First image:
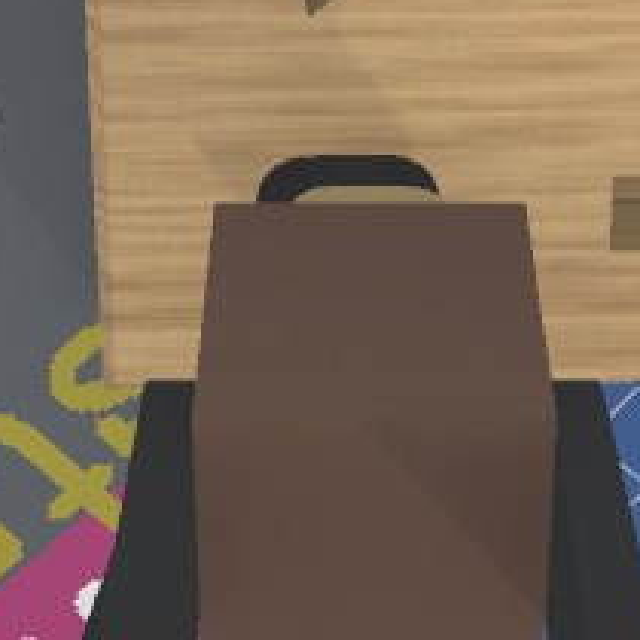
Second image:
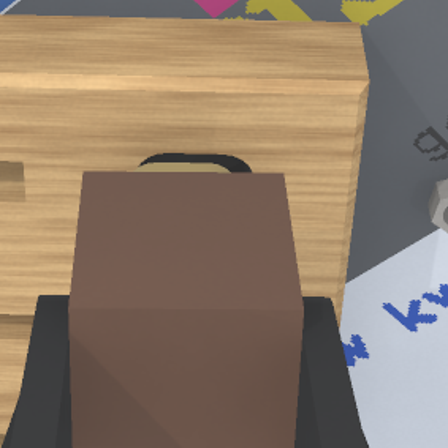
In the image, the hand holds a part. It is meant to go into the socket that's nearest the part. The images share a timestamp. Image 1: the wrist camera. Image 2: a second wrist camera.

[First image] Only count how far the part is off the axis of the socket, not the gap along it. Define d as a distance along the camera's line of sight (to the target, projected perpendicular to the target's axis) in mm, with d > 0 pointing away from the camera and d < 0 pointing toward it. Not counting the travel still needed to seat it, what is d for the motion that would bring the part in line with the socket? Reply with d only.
-1
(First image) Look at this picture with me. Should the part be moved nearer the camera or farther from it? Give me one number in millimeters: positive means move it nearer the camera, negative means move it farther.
+1 mm
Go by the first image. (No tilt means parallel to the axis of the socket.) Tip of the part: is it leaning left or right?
Right.
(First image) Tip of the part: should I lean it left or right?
Left.
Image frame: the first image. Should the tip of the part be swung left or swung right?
It should be swung left.
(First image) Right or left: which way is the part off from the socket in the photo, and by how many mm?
Right, 2 mm
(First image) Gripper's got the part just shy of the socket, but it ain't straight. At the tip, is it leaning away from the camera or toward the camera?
Toward
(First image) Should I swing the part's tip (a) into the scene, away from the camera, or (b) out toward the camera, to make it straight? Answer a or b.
a
